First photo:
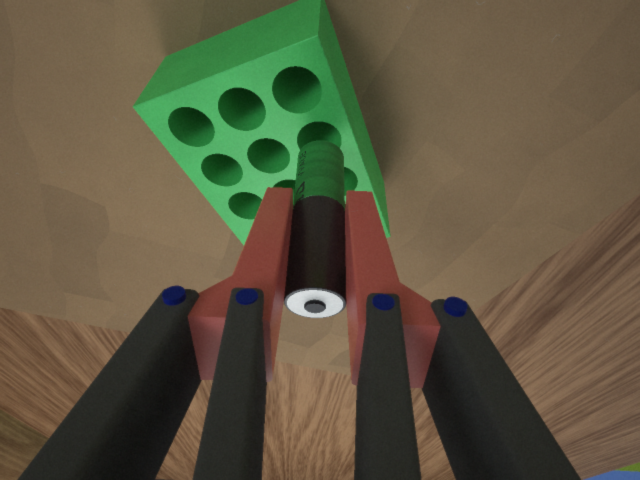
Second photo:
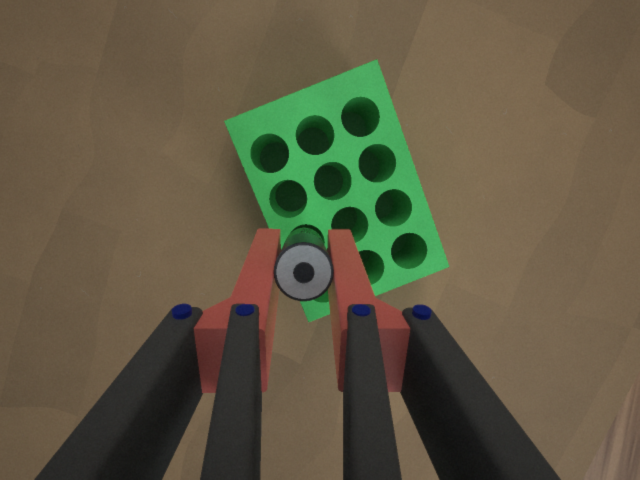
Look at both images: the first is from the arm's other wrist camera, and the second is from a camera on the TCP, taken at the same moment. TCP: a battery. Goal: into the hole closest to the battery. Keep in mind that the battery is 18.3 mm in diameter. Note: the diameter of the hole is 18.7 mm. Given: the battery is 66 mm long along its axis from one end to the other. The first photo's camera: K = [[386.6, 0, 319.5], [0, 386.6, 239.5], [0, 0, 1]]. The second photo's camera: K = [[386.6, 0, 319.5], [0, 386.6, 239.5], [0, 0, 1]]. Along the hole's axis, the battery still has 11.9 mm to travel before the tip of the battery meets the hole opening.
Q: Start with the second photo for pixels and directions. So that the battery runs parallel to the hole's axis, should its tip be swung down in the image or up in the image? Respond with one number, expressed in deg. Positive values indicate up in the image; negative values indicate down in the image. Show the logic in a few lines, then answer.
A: Tip at [304, 247]
50 mm back along its center line: [303, 264]
If it were straight, that would be at [304, 271]
The difference has a component of 7.1 px up in the image
At about 2.86 px/mm, that's 7.1 / 2.86 = 2.5 mm
Its back end leans asin(2.5 / 50) = 3° that way, so its tip points down in the image
Answer: +3
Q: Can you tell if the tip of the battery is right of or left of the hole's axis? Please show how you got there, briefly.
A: Tip at [304, 247], hole at [306, 242]
Gap along the axis ≈ 11.9 mm
Pushed straight in, it lands at [304, 243]
Its miss has a component of 2.1 px left
Scale that way ≈ 2.0 px/mm
Offset = 2.1 / 2.0 = 1.0 mm
Answer: left
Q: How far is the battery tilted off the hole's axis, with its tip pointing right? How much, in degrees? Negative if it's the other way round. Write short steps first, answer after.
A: Tip at [304, 247]
50 mm back along its center line: [303, 264]
If it were straight, that would be at [304, 271]
The difference has a component of 0.4 px left
At about 2.93 px/mm, that's 0.4 / 2.93 = 0.1 mm
Its back end leans asin(0.1 / 50) = 0° that way
Answer: 0
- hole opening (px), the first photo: [319, 141]
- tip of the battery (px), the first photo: [320, 158]
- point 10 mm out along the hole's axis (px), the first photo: [318, 155]
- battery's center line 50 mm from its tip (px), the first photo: [316, 262]
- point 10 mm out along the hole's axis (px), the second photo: [306, 246]
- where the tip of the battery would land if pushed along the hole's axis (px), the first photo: [321, 141]
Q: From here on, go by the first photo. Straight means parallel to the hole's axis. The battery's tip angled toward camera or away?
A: toward
